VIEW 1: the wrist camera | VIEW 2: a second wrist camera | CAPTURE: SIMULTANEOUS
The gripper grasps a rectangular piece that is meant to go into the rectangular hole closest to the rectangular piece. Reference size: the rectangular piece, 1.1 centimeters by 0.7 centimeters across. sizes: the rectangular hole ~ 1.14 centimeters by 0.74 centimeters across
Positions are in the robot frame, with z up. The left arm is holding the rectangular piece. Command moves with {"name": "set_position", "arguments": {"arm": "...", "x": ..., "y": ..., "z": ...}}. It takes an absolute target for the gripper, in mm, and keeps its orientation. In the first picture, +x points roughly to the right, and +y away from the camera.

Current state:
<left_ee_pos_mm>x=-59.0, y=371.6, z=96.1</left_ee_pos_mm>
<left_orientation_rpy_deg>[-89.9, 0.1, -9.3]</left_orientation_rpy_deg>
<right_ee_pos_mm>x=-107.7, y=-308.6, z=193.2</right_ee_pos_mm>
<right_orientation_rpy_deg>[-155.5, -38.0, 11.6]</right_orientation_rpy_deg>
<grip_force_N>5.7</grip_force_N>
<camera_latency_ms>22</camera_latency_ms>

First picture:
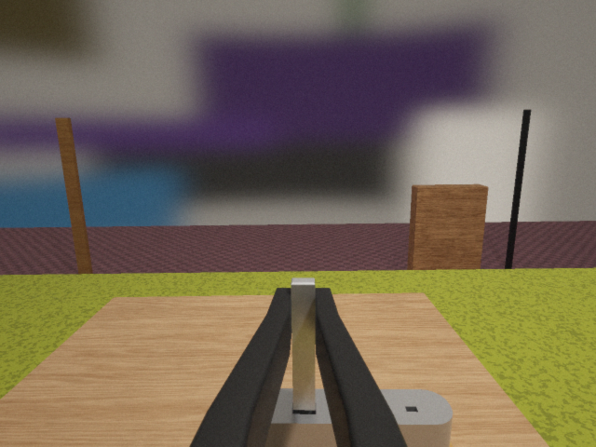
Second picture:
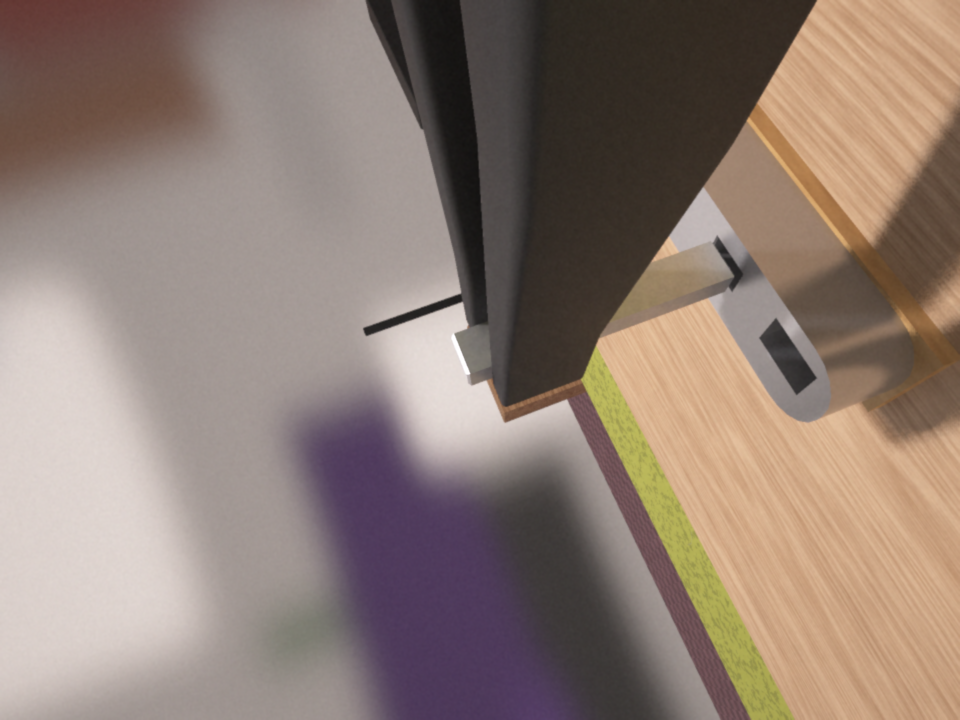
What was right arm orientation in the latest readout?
[-155.5, -38.0, 11.6]
